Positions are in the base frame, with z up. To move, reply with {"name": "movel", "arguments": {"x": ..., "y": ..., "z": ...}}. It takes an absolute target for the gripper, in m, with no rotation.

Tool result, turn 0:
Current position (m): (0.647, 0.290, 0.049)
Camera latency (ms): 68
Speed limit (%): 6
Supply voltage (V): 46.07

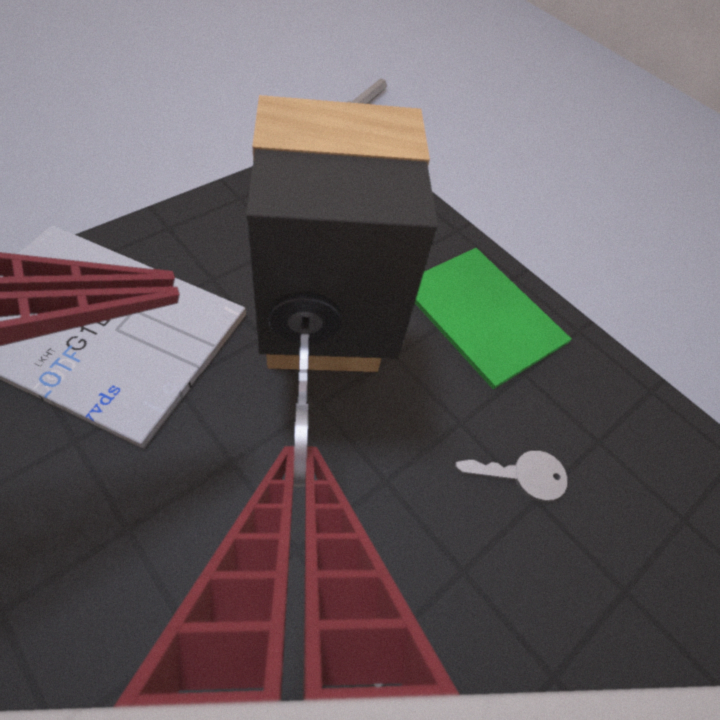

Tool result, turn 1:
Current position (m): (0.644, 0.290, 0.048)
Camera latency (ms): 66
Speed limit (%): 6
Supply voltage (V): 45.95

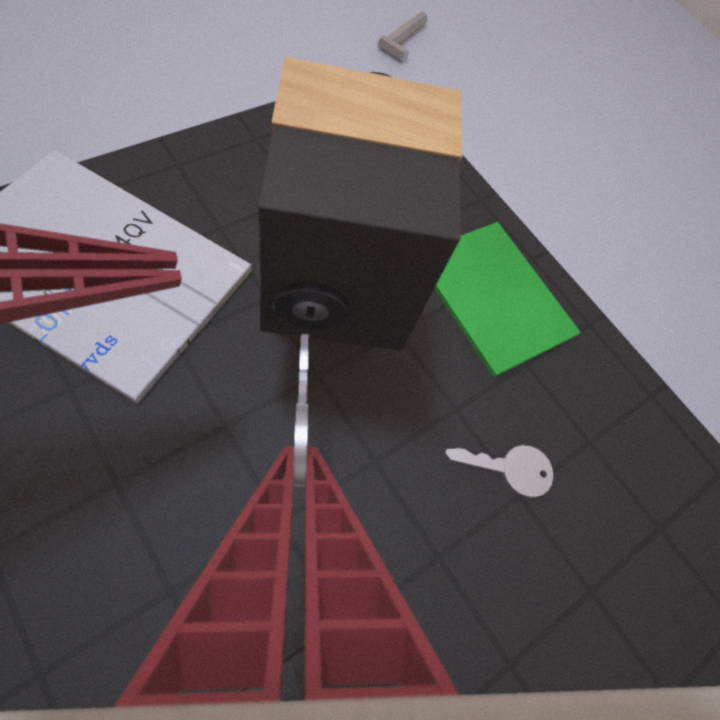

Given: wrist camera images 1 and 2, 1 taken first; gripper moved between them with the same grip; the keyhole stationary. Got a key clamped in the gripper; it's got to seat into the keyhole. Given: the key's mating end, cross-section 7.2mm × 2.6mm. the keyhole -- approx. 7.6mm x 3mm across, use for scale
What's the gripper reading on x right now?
0.644
